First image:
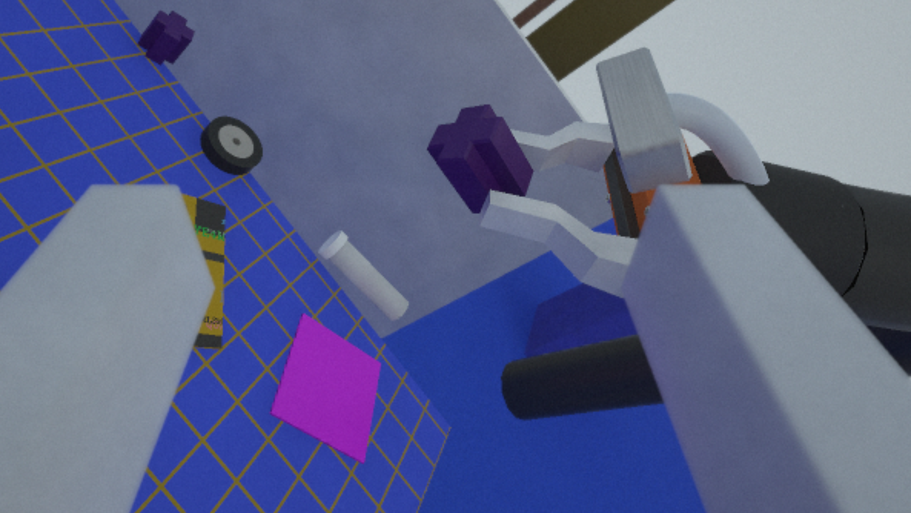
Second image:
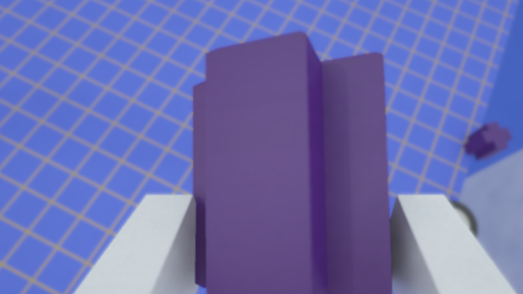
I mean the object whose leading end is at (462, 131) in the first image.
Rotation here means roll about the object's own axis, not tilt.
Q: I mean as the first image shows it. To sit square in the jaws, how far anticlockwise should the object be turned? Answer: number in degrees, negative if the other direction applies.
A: +18
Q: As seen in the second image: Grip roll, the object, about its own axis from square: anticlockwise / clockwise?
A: anticlockwise
